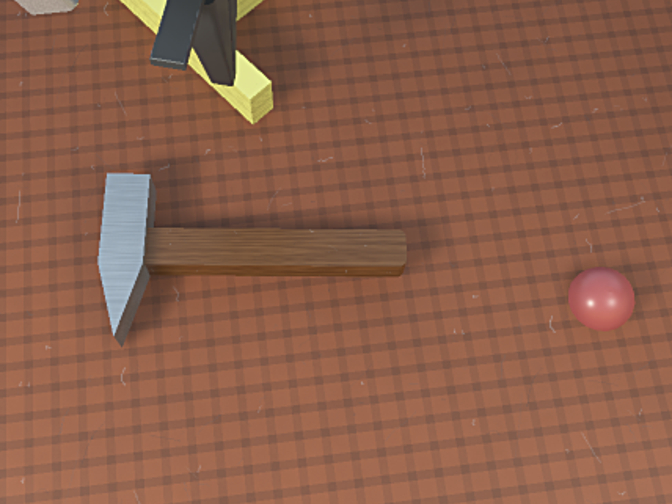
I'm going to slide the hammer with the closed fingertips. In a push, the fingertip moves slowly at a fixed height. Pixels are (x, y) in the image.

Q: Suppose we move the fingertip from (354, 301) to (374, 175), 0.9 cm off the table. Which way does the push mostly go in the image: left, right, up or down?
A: up

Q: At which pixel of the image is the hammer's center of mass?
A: (140, 245)

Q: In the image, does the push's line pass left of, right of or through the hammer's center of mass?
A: Right of it

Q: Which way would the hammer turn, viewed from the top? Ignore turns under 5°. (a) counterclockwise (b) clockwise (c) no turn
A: a
